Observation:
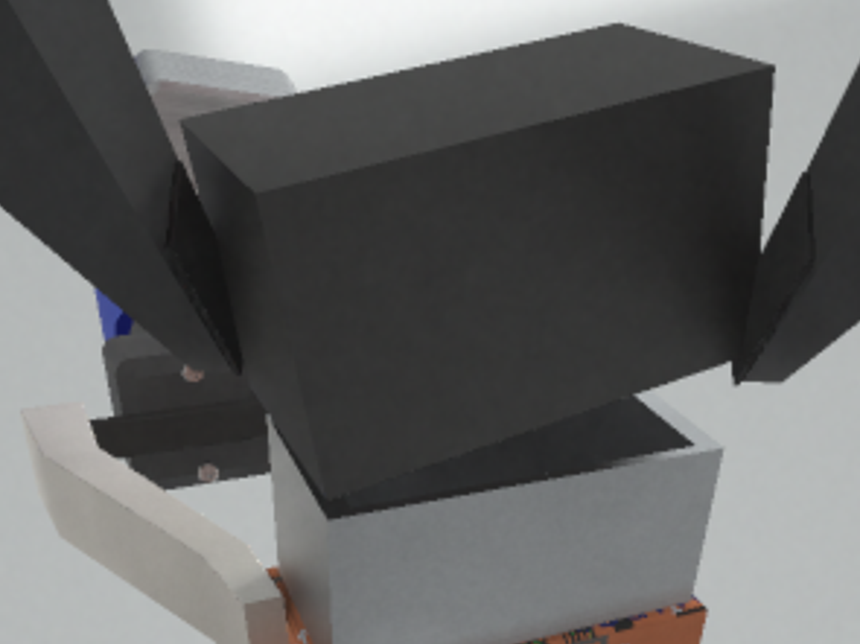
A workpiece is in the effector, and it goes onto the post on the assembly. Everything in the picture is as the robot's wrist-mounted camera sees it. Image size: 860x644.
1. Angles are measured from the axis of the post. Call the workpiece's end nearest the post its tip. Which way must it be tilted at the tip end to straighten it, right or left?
left
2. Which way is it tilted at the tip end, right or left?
right
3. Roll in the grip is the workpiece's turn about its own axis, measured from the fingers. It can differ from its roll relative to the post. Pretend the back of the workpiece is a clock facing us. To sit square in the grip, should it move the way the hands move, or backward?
It should move the way the hands move, 27°.
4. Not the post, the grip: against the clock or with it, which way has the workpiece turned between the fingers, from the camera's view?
against
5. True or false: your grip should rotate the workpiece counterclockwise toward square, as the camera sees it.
False
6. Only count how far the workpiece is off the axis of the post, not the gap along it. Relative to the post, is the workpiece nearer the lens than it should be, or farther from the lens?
Farther
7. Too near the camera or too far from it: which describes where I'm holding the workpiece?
Too far from it.
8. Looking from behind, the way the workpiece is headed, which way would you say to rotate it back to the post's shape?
Clockwise.
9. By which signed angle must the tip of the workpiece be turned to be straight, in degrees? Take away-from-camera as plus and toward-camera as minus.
-4°
